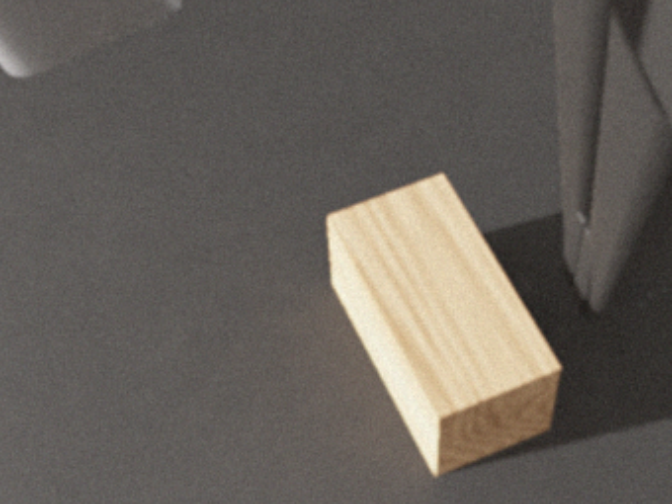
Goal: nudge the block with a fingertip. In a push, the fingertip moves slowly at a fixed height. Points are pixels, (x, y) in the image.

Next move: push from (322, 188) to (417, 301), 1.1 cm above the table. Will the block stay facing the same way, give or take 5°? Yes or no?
Yes
